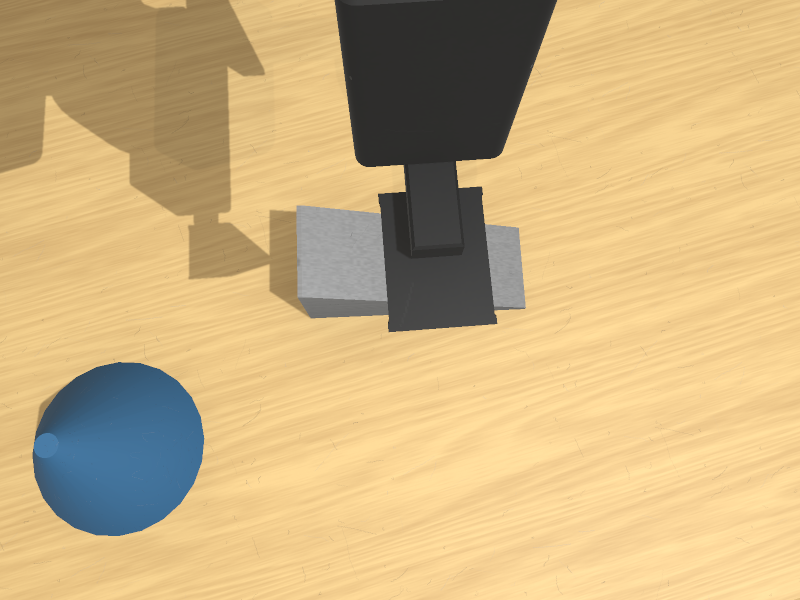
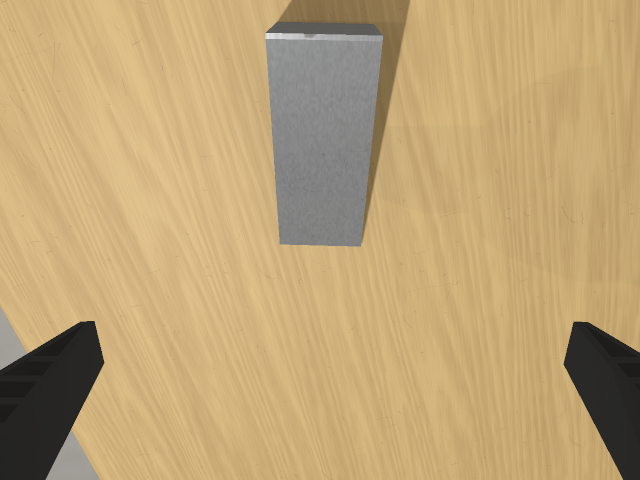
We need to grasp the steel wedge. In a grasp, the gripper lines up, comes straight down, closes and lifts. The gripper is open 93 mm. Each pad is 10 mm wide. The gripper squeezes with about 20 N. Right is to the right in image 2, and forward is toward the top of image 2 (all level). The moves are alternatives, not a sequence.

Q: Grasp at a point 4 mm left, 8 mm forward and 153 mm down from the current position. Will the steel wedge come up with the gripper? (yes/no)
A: yes

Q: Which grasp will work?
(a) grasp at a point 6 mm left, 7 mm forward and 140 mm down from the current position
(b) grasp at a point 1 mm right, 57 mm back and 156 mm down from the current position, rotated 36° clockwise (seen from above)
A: (a)
